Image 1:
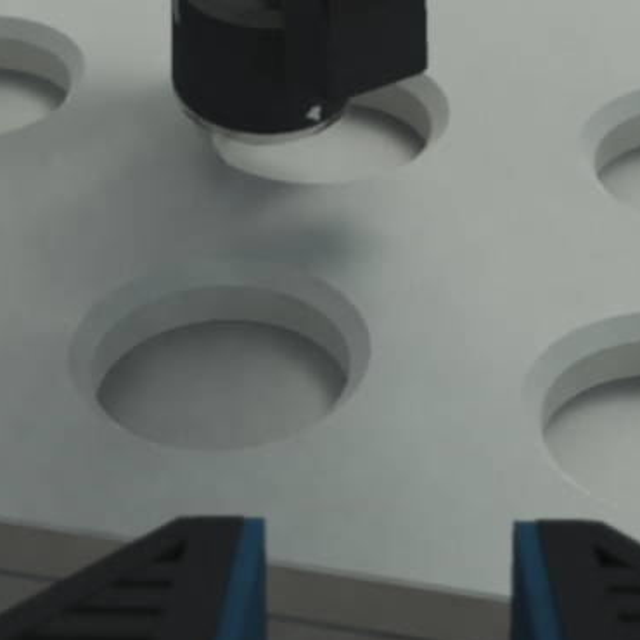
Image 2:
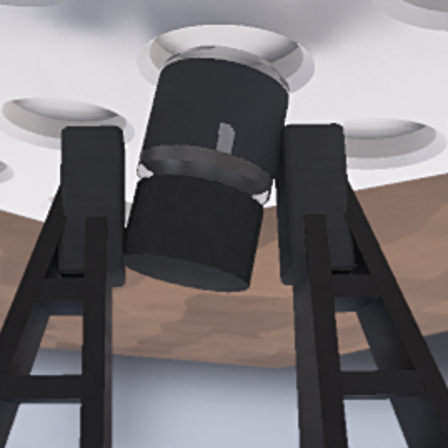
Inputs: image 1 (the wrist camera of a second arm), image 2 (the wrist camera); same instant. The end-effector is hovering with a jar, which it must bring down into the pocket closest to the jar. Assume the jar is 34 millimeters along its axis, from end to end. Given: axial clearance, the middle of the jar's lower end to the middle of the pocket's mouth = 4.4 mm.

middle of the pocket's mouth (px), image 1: x=320, y=111
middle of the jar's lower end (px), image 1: x=262, y=98
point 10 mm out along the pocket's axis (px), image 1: x=319, y=36
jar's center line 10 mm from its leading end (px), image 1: x=265, y=26
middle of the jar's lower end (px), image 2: x=227, y=72
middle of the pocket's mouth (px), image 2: x=225, y=68
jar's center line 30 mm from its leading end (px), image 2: x=188, y=250
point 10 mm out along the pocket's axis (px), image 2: x=222, y=122
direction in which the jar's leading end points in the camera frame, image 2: [0.22, -0.93, 0.28]
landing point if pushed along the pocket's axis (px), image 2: x=228, y=47
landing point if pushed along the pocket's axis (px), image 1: x=263, y=131

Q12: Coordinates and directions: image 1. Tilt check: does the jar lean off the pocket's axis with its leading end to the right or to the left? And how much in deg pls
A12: left, 4°

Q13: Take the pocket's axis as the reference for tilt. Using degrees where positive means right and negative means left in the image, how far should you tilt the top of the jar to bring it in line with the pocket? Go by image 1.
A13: -4°

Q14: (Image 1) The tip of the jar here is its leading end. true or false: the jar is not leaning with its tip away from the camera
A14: false

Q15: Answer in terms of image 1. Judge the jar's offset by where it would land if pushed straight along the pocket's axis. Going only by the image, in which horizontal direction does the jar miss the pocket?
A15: Leftward

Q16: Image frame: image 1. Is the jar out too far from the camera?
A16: No

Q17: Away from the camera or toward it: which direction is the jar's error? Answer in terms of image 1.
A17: Toward the camera.
